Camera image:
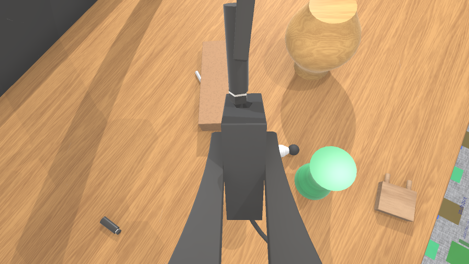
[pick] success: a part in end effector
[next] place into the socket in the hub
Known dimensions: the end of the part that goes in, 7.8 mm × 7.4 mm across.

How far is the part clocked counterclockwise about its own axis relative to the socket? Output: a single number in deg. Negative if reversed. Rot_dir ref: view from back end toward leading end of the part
15
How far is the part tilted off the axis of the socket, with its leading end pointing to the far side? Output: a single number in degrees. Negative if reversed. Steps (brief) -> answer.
If it were straight, the part would be seen about 67° from end-on
It's seen about 63° from end-on
Its back end leans 67 - 63 = 4° to the near side, so its leading end points to the far side
So: 4
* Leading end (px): (238, 100)
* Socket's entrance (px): (242, 104)
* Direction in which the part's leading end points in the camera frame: [0.04, 0.83, 0.56]
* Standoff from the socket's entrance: 1.7 mm
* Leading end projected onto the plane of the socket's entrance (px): (239, 104)
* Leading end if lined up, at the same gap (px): (242, 100)
